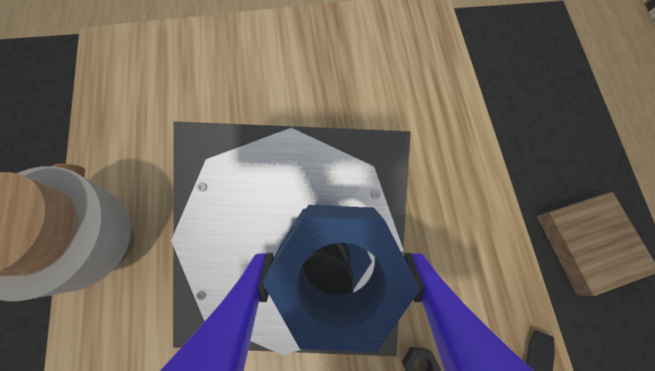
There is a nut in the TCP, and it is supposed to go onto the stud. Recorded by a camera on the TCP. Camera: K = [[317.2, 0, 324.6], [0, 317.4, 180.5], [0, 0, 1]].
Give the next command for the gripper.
Shift the nut 6 mm left and 10 mm away from the camera. Then push it straight on.
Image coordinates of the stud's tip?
[322, 286]
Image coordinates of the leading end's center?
[338, 260]
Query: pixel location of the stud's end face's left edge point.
[291, 287]
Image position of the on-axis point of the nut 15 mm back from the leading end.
[340, 278]
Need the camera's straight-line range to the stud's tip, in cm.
12.0 cm
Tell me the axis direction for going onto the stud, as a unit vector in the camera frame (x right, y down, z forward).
[0.00, -0.08, 1.00]
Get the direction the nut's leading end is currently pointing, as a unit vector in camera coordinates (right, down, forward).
[0.00, -0.10, 1.00]
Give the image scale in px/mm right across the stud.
2.8
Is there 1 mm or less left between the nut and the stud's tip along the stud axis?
No
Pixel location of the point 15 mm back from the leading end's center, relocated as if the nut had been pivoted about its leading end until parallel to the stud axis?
[340, 277]
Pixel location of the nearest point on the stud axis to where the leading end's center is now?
[322, 290]
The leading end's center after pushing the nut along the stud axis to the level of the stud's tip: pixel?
[338, 257]
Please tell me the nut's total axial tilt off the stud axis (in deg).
0.6
